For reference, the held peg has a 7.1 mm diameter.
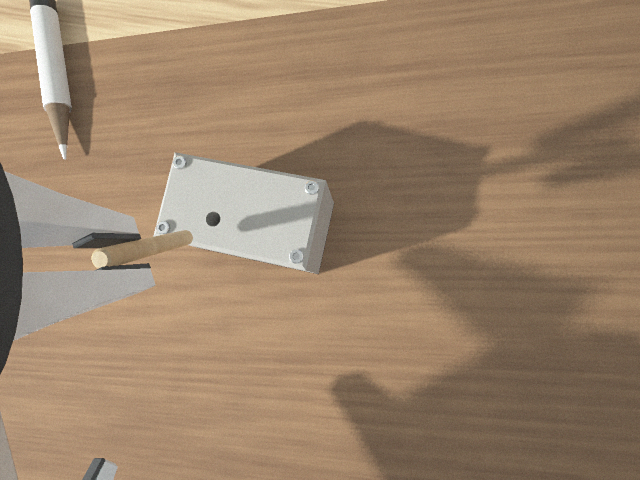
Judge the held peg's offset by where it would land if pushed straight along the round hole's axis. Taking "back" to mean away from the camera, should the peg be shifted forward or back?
forward

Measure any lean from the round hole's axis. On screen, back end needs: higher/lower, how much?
Higher, 14°

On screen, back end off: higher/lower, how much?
Lower, 14°

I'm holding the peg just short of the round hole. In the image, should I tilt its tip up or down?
Down

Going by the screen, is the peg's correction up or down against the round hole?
The correction is up on the screen.
